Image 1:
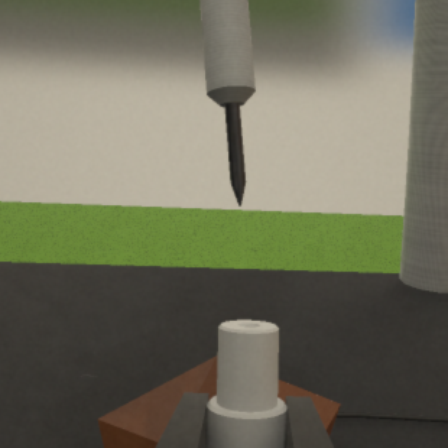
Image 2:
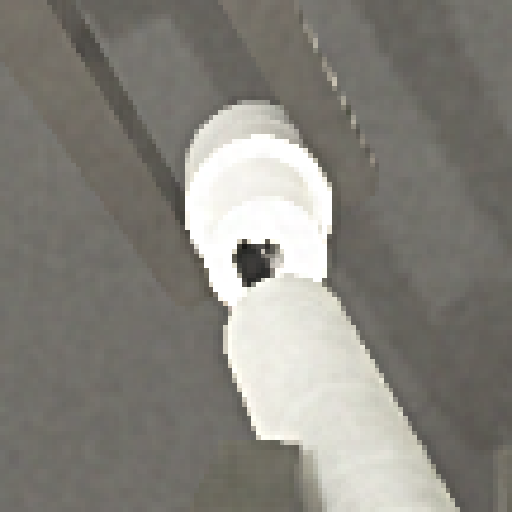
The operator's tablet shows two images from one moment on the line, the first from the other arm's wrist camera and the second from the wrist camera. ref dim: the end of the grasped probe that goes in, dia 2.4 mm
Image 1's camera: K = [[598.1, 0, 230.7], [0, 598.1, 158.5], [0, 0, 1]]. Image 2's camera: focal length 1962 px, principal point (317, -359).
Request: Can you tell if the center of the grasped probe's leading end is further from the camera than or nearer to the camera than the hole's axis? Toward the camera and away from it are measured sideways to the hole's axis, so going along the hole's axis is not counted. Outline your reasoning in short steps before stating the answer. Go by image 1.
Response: Image 1: tip at (240, 206), hole at (248, 325)
Image 2: tip at (240, 241), hole at (267, 260)
Let g be the gap along the axis, d the offset away from image 1's camera, and s the offset to the right in image 1
s ≈ -1.8 mm
In image 1 it looks 17.0 mm out along the axis: 0.98 g + 0.17 d = 17.0
In image 2 it looks -1.5 mm out along the axis: 0.33 g + 0.87 d + 0.37 s = -1.5
Solving: g = 18.7 mm, d = -8.1 mm
So: Nearer
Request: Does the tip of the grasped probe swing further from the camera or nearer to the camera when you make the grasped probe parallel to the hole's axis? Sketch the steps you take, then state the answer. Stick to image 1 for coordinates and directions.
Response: If it were straight, the grasped probe would be seen about 91° from end-on
It's seen about 95° from end-on
Its back end leans 95 - 91 = 4° further from the camera, so its tip points nearer to the camera
So: Further
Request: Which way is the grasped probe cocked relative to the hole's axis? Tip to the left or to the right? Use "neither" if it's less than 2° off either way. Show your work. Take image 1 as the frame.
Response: Tip at (240, 206)
30 mm back along its center line: (225, 15)
If it were straight, that would be at (244, 10)
The difference has a component of 19.9 px to the left
At about 6.44 px/mm, that's 19.9 / 6.44 = 3.1 mm
Its back end leans asin(3.1 / 30) = 6° that way, so its tip points to the right
So: Right
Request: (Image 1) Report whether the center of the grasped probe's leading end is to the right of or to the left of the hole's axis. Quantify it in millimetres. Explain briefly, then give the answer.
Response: Tip at (240, 206), hole at (248, 325)
Gap along the axis ≈ 18.7 mm
Pushed straight in, it lands at (237, 334)
Its miss has a component of 11.5 px to the left
Scale that way ≈ 6.56 px/mm
Offset = 11.5 / 6.56 = 1.8 mm
So: 1.8 mm left
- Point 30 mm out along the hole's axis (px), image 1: (252, 138)
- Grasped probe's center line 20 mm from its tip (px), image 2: (293, 351)
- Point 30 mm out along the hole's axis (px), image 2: (290, 421)
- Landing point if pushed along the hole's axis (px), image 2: (231, 161)
